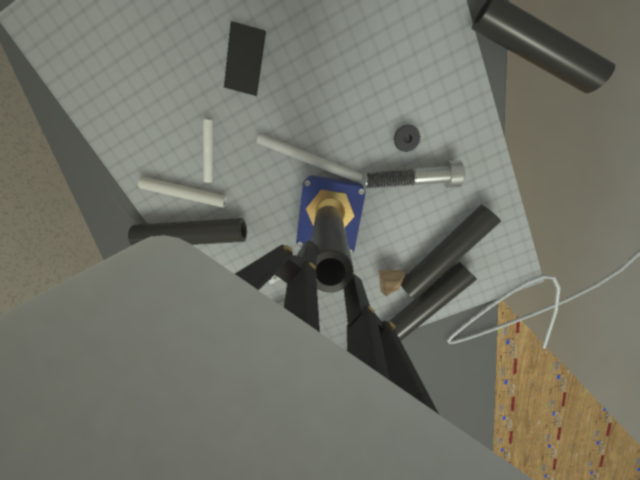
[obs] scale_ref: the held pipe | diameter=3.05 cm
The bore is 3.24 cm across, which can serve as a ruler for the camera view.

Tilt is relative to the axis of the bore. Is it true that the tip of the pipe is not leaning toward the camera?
Yes
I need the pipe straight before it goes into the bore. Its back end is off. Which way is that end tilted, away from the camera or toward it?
Toward the camera.
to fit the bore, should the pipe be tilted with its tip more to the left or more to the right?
right
